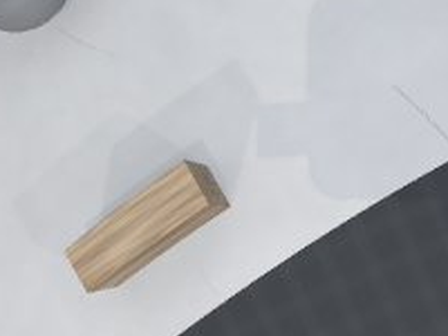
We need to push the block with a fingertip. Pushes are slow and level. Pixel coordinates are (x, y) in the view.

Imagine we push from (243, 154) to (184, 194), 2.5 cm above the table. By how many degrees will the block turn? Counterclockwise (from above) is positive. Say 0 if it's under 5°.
0
